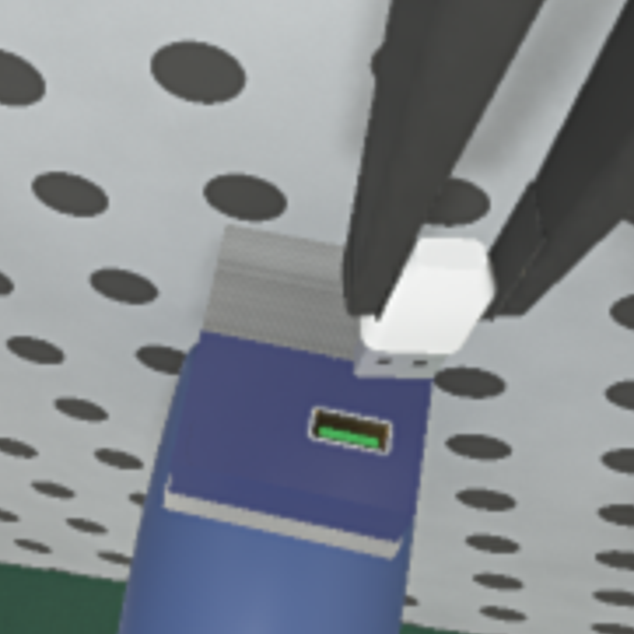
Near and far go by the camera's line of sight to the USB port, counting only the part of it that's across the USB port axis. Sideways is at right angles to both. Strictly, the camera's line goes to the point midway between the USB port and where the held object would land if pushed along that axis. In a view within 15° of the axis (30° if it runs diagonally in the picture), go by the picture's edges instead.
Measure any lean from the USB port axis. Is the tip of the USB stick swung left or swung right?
It's swung left.

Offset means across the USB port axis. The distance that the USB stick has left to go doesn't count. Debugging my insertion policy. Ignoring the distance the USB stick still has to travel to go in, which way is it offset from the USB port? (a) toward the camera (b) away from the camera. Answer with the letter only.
b

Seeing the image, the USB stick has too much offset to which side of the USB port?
The right

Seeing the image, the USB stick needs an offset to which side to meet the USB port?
The left

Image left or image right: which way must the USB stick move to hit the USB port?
Image left

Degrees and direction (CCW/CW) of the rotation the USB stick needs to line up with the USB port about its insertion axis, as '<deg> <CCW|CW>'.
11 CW
